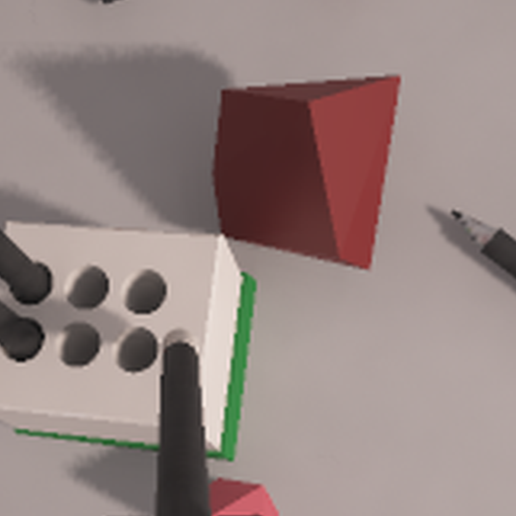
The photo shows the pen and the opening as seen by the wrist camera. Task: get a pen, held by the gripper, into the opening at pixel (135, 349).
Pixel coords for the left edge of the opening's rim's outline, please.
(112, 350)
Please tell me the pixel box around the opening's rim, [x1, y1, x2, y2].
[112, 326, 158, 372]
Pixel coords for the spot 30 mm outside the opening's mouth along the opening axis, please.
(108, 321)
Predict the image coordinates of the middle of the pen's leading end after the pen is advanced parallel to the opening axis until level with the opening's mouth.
(186, 353)
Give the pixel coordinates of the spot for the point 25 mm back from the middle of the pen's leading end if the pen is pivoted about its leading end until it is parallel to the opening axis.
(161, 320)
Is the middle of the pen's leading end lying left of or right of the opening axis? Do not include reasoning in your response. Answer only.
right
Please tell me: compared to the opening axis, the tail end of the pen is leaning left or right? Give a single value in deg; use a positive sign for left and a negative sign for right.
-9.7
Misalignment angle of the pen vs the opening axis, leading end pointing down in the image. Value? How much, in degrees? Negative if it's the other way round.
-29.6
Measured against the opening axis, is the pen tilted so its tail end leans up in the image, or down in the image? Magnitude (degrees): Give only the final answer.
29.6° down
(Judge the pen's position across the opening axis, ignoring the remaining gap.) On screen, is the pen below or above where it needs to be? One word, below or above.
below
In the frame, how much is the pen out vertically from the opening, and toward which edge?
1.9 mm, toward the bottom edge
